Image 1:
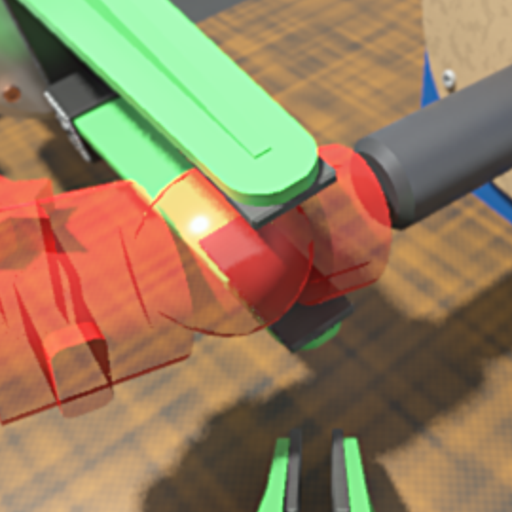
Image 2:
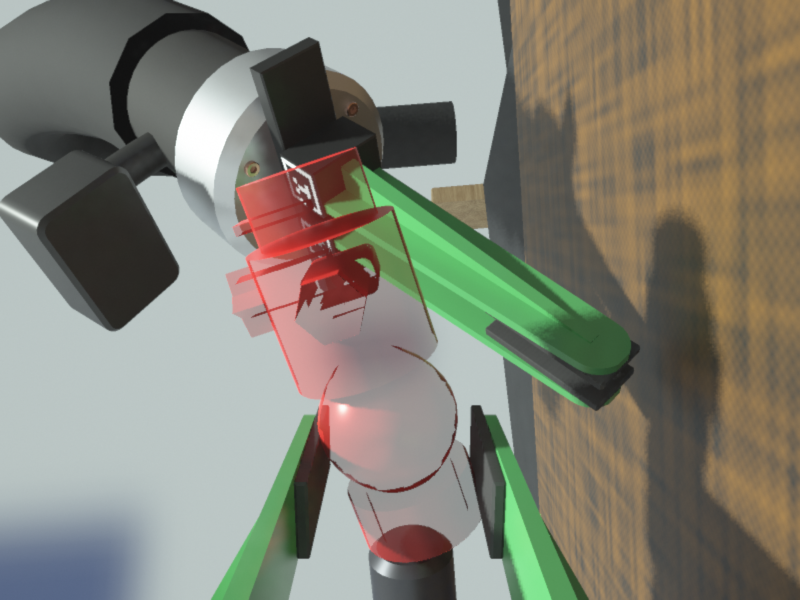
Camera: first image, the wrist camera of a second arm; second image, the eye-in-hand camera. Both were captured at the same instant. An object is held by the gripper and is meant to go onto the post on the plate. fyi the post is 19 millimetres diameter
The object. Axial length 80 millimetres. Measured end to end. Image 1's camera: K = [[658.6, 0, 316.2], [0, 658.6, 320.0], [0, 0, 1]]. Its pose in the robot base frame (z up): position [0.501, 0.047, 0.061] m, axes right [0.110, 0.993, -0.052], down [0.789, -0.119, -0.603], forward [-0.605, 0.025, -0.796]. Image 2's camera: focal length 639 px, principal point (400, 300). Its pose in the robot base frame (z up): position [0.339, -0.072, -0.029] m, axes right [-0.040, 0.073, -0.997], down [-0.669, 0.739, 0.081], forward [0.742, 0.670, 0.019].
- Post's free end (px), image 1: (373, 189)
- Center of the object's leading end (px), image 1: (346, 217)
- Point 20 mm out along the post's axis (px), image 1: (284, 236)
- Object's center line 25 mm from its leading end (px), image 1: (229, 251)
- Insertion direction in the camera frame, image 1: [0.82, -0.48, 0.31]
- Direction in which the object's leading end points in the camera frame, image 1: [0.83, -0.31, 0.47]
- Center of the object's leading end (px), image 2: (424, 519)
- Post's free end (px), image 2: (409, 544)
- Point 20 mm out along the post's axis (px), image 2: (402, 462)
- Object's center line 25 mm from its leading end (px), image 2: (388, 420)
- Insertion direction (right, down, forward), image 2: [0.08, 0.97, 0.23]
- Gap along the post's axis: 6 mm
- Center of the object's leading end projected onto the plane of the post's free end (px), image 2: (426, 543)
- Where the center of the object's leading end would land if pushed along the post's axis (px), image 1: (372, 203)
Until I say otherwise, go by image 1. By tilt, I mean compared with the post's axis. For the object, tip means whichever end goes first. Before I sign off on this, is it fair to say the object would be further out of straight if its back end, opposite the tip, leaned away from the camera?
No
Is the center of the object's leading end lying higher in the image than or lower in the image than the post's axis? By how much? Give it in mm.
Lower, 2 mm
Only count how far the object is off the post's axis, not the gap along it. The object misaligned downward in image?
Yes
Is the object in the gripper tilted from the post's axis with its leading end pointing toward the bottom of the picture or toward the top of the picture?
Down
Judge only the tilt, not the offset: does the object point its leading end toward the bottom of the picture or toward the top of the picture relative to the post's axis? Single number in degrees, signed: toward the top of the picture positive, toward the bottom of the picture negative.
-10
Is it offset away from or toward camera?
Away
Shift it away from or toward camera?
Toward
